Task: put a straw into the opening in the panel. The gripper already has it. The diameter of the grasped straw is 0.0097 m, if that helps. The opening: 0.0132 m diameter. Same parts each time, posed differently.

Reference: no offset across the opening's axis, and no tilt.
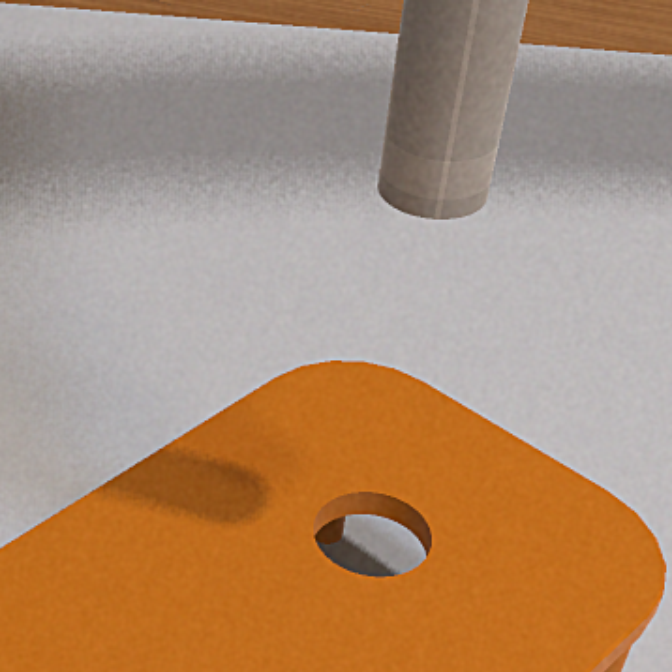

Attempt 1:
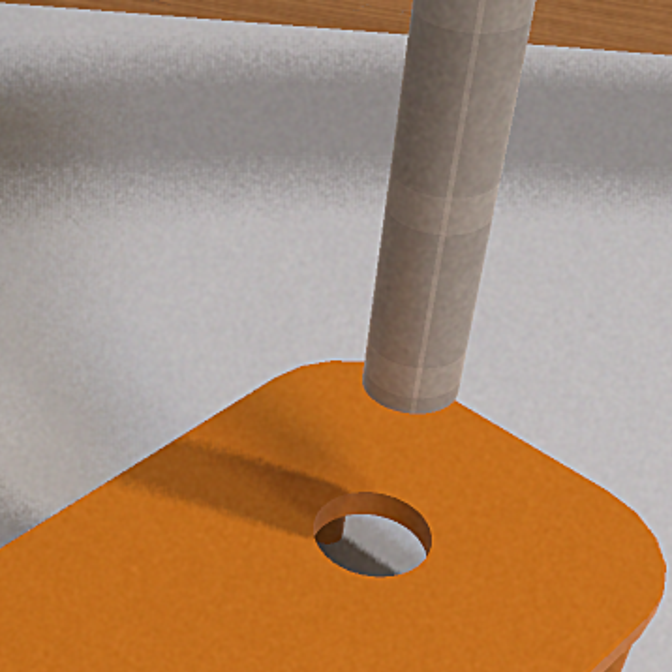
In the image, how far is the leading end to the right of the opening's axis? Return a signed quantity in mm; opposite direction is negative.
1

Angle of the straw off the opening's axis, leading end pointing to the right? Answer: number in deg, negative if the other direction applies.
1

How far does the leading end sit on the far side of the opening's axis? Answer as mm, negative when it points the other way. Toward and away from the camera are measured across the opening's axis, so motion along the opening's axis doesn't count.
1
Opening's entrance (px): [372, 533]
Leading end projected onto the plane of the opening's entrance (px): [384, 527]
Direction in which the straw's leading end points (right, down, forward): [0.01, 0.75, 0.66]
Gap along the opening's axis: 21 mm

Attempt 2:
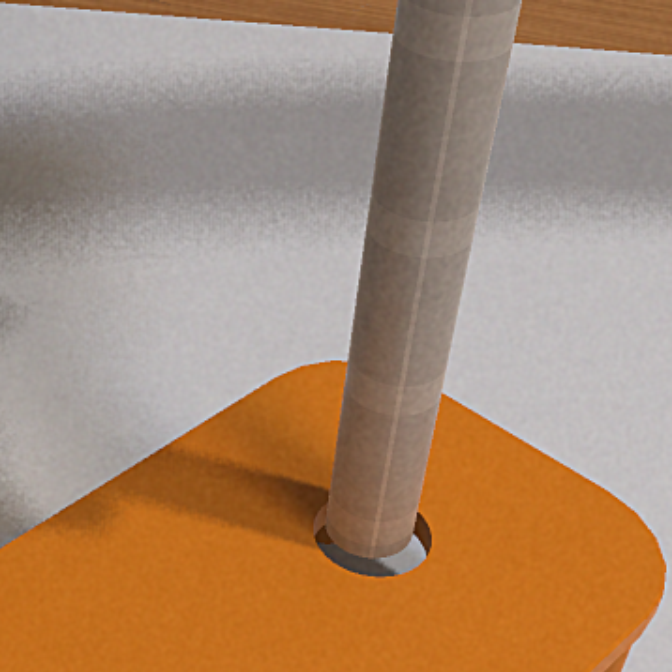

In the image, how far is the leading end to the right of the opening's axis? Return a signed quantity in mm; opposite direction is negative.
0

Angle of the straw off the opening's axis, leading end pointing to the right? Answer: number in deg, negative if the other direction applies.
0

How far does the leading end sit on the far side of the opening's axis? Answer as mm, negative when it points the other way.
0
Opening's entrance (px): [372, 533]
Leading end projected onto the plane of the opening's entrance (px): [368, 530]
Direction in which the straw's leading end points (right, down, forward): [0.00, 0.74, 0.67]
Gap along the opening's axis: 1 mm

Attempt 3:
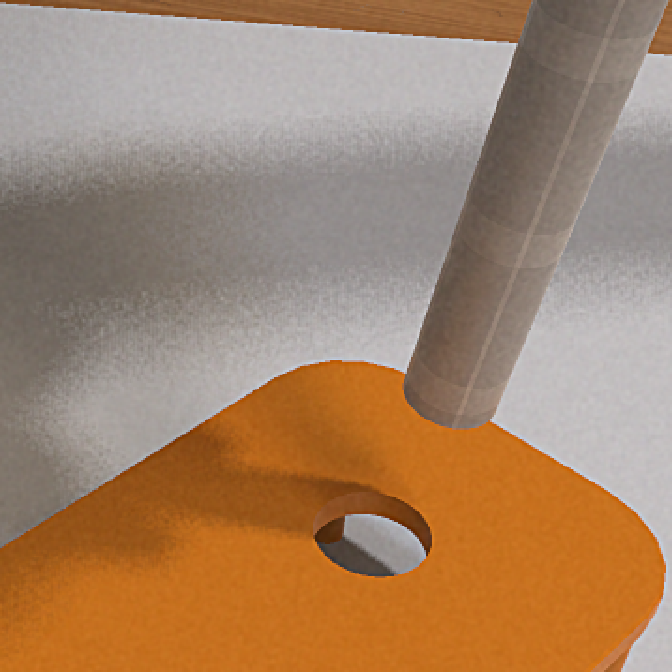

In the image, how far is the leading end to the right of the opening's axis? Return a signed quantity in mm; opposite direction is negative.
5

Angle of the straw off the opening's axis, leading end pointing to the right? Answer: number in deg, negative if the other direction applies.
-6

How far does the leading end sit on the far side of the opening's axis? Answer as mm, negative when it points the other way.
2
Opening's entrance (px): [372, 533]
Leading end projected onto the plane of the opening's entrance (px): [421, 530]
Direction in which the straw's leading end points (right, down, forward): [-0.10, 0.68, 0.73]
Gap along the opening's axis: 20 mm
